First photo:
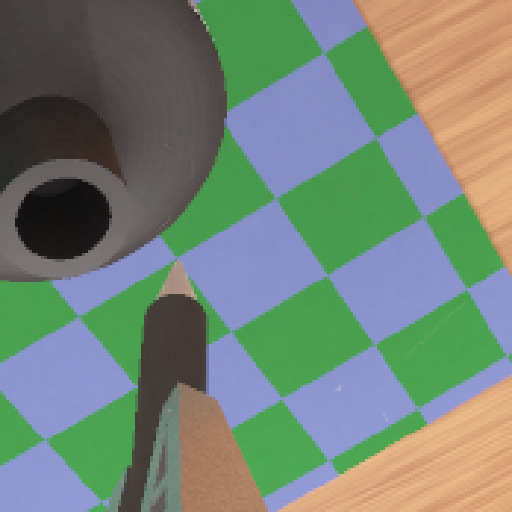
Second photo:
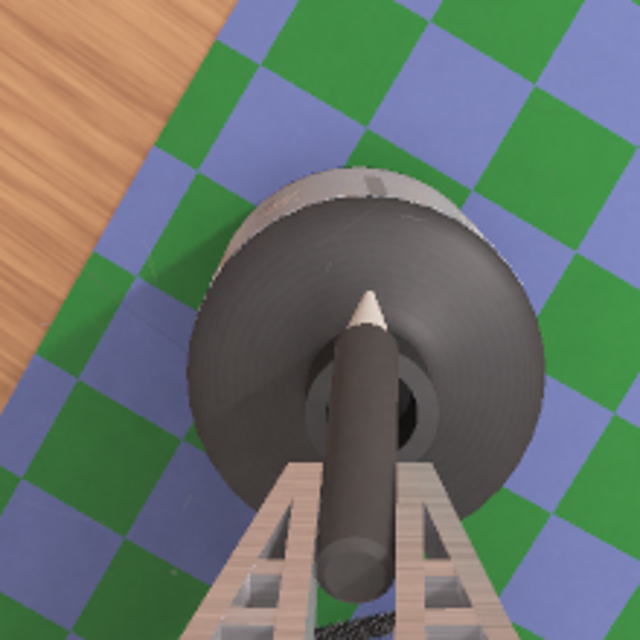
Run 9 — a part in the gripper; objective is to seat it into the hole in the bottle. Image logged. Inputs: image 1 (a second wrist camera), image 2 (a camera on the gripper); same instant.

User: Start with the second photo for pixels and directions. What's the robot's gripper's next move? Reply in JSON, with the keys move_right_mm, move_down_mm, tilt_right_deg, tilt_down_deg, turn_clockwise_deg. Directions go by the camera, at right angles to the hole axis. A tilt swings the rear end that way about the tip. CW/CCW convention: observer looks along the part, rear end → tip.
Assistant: {"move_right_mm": 0.4, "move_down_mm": 17.3, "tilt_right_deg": 3, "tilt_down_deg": -16, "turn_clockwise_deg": 0}
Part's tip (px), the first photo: [178, 265]
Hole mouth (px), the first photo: [63, 219]
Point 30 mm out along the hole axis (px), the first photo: [97, 354]
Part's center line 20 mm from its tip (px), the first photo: [175, 331]
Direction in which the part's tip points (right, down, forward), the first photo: [0.00, -0.33, 0.94]
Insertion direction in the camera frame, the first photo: [-0.21, -0.48, 0.85]
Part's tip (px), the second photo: [369, 295]
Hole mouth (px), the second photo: [372, 414]
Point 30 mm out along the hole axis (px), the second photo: [379, 468]
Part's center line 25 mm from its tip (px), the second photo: [365, 378]
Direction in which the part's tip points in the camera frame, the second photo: [0.00, -0.33, 0.94]
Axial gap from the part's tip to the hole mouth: 2 mm
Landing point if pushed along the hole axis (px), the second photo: [368, 293]
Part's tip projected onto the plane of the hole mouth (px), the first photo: [175, 257]
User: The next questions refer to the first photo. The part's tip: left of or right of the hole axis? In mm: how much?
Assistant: 13 mm right
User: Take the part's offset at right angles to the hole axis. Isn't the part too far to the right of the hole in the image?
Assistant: Yes
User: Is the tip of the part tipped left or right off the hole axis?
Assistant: Right
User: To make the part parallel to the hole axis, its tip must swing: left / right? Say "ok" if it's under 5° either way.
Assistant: Left
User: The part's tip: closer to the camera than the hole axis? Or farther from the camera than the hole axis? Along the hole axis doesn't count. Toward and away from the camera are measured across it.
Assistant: Farther
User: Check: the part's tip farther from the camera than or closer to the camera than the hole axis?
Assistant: Farther
